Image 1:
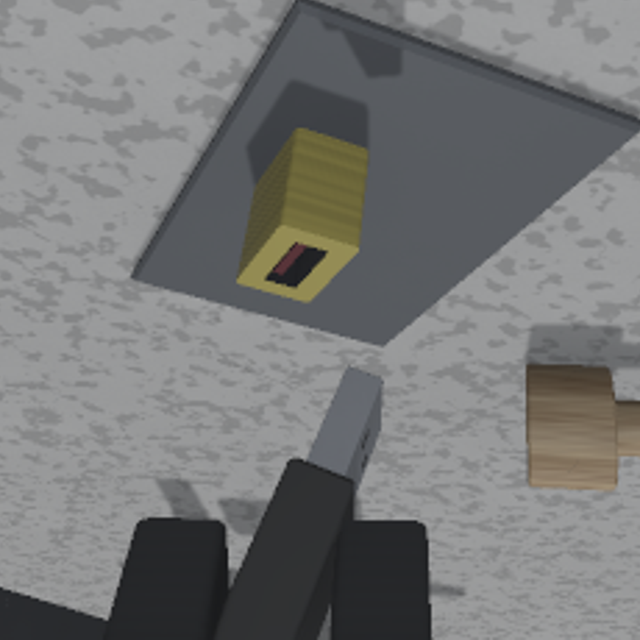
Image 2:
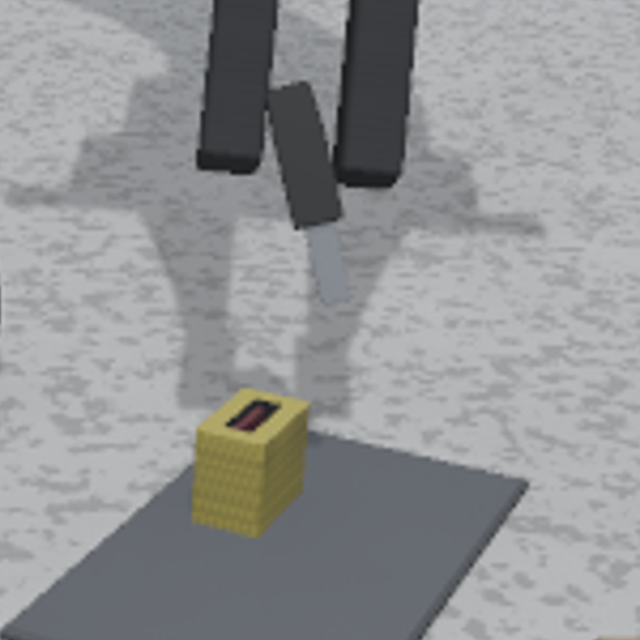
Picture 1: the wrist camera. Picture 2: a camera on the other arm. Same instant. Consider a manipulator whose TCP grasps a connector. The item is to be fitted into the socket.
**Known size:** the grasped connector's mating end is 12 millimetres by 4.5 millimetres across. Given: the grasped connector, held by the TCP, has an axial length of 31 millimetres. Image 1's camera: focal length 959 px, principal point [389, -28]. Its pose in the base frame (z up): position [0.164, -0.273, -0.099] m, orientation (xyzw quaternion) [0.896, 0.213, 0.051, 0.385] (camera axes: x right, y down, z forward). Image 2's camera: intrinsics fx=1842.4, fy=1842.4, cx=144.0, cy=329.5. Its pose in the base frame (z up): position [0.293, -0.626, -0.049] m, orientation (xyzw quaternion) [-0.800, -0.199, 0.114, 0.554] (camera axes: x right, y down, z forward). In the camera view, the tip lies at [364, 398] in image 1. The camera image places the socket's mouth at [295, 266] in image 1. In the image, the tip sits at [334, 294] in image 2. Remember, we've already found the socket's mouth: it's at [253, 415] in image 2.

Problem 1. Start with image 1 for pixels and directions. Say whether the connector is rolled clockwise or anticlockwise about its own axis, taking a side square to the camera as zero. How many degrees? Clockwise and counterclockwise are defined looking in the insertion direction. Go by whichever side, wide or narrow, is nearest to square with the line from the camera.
10° anticlockwise
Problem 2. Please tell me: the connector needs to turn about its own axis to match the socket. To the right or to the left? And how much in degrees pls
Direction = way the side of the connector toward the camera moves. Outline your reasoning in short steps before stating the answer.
Across its tip, its midline runs from [347, 391] to [382, 405]
Matched to the socket, that would run from [348, 388] to [380, 408]
So it's rolled about 25° to the left
Final answer: 25° right
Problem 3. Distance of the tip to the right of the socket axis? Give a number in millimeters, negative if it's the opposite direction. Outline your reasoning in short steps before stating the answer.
Tip at [364, 398], socket at [295, 266]
Gap along the axis ≈ 18.3 mm
Pushed straight in, it lands at [377, 255]
Its miss has a component of 80.1 px to the right
Scale that way ≈ 7.54 px/mm
Offset = 80.1 / 7.54 = 10.6 mm
Final answer: +10.6
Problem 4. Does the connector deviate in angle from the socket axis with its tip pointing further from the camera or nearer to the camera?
Further
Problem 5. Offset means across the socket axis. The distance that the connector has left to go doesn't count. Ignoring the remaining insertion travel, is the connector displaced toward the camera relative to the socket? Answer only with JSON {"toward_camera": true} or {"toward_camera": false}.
{"toward_camera": true}
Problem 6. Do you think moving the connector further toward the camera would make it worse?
Yes
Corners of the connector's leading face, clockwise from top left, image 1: [347, 364], [384, 377], [381, 431], [346, 417]
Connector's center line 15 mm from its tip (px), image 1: [312, 525]
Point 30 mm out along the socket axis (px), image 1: [257, 512]
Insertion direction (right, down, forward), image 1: [0.07, -0.71, 0.70]
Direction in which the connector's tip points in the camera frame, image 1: [0.35, -0.56, 0.75]
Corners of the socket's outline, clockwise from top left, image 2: [222, 426], [255, 398], [284, 404], [252, 433]
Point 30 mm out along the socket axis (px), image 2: [266, 225]
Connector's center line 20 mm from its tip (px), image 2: [305, 165]
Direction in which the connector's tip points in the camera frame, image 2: [0.24, 0.95, 0.20]
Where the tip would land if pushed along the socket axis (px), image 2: [325, 407]
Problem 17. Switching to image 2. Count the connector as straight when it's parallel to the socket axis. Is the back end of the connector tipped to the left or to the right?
left
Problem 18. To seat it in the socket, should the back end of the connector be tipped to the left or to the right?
right
